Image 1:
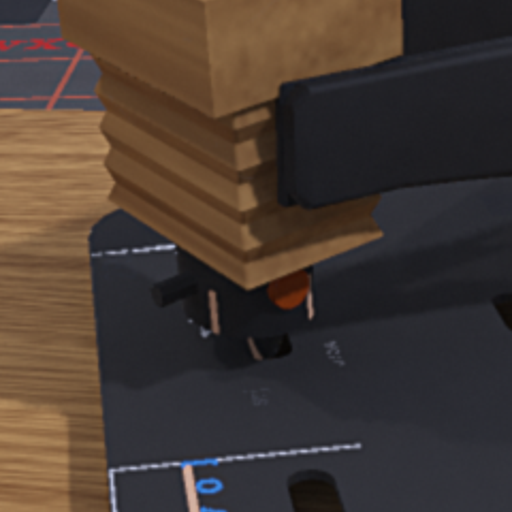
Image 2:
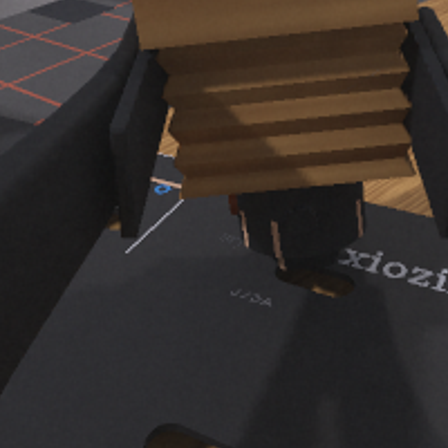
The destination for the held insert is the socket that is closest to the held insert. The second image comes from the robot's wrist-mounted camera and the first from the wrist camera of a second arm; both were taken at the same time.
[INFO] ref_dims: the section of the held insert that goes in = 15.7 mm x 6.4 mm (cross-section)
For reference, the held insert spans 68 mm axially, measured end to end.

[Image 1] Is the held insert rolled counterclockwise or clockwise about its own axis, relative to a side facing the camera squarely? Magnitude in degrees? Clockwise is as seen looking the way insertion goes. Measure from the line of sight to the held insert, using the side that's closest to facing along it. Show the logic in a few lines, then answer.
Across its tip, its midline runs from [239, 348] to [262, 338]
Square to the camera, that would run from [236, 344] to [264, 342]
So it's rolled about 32° counterclockwise
=> counterclockwise, 32°
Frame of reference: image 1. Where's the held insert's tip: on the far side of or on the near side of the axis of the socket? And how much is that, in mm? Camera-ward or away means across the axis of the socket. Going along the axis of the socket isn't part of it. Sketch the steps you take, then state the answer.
Image 1: tip at [250, 343], socket at [268, 337]
Image 2: tip at [307, 261], socket at [314, 277]
Let g be the gap along the axis, d the offset away from image 1's camera, and s the offset to the right in image 1
s ≈ -2.9 mm
In image 1 it looks -0.9 mm out along the axis: 0.9 g + 0.44 d = -0.9
In image 2 it looks -1.2 mm across the axis (right is positive): 0.85 d - 0.52 s = -1.2
Solving: g = 0.6 mm, d = -3.2 mm
=> near side, 3.2 mm
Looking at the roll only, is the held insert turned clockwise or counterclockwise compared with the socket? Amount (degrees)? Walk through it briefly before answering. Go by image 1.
Across its tip, its midline runs from [239, 348] to [262, 338]
Matched to the socket, that would run from [236, 345] to [264, 342]
So it's rolled about 28° counterclockwise
=> counterclockwise, 28°
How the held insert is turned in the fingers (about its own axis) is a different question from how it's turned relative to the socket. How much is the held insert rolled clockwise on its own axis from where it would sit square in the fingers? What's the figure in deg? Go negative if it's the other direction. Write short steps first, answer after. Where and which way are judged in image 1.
Across its tip, its midline runs from [239, 348] to [262, 338]
Square in the fingers, that would run from [239, 348] to [262, 338]
So it's rolled about 0°
=> 0
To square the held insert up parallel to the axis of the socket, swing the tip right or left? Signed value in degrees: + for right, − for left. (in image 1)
-1
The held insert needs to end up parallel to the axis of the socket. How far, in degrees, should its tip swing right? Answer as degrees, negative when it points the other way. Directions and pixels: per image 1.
-1
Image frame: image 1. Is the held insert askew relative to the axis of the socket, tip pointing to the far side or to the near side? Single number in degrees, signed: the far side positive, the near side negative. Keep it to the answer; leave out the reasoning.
+5
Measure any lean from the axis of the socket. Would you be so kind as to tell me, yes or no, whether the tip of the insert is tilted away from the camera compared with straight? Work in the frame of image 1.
Yes
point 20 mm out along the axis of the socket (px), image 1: [262, 224]
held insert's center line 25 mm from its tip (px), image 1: [239, 206]
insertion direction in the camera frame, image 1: [0.07, 0.91, 0.40]
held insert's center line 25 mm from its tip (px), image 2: [293, 146]
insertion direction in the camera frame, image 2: [0.06, 0.92, 0.38]
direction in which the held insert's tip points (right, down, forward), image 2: [0.11, 0.94, 0.31]
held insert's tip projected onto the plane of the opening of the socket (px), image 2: [307, 263]
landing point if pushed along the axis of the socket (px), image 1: [250, 346]
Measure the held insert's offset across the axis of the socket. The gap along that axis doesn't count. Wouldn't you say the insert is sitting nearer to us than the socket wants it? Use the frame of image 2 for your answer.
No
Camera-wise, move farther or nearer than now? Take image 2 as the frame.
Nearer
